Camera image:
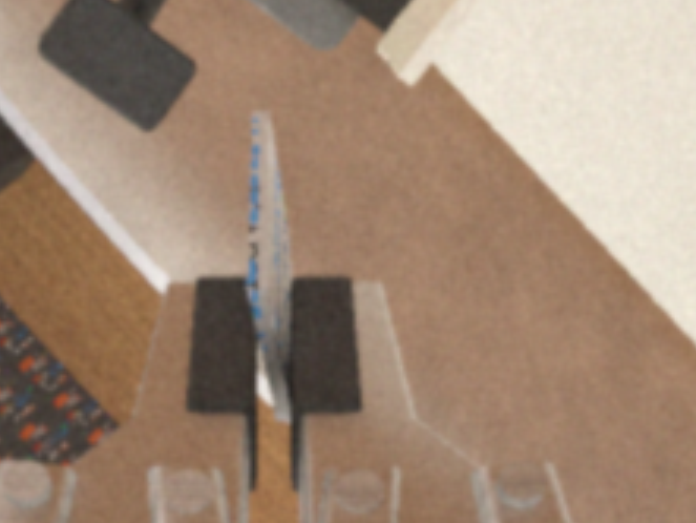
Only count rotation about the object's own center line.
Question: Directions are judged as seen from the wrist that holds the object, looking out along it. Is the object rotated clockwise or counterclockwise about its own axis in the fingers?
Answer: counterclockwise
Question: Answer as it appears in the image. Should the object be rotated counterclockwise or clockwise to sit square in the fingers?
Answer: clockwise
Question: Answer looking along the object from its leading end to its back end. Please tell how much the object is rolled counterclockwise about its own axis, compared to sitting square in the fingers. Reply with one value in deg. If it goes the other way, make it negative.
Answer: -7
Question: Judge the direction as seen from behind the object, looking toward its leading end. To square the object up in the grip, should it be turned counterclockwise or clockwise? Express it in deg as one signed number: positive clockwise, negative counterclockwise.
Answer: 7
